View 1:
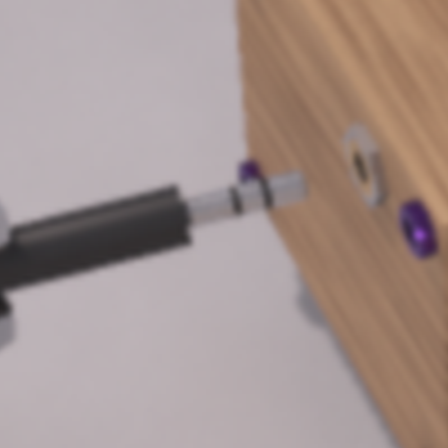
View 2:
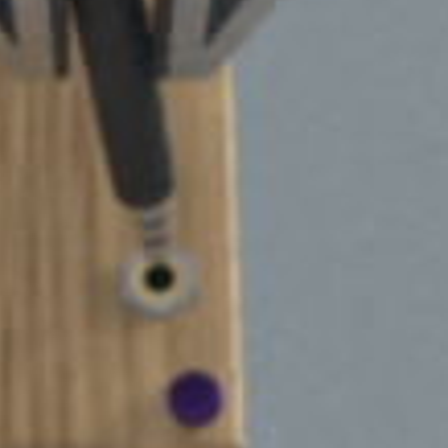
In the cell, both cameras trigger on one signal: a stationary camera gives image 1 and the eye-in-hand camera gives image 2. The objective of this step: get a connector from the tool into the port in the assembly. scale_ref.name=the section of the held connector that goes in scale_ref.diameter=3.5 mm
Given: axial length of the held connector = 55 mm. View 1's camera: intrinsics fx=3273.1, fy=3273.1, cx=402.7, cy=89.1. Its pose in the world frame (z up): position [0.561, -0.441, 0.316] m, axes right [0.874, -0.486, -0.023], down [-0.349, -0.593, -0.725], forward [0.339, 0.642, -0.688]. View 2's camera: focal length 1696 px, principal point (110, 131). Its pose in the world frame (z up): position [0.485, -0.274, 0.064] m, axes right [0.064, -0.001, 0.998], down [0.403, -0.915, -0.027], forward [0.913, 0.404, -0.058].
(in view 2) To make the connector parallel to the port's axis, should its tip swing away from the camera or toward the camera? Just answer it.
Away

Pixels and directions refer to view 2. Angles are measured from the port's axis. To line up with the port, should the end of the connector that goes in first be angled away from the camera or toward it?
away

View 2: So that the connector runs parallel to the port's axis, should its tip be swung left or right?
Left

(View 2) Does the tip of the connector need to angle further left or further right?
Further left
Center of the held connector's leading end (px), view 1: (306, 183)
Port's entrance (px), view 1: (360, 167)
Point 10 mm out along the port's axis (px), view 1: (278, 194)
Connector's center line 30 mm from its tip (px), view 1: (44, 250)
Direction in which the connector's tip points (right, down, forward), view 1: [0.96, -0.24, 0.12]
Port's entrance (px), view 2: (159, 278)
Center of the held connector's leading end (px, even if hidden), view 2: (157, 254)
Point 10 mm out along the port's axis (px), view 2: (155, 242)
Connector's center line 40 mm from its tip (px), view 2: (112, 27)
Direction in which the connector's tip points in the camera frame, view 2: [0.13, 0.61, 0.78]
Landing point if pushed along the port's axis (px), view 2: (160, 277)
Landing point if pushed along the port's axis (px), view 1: (360, 165)
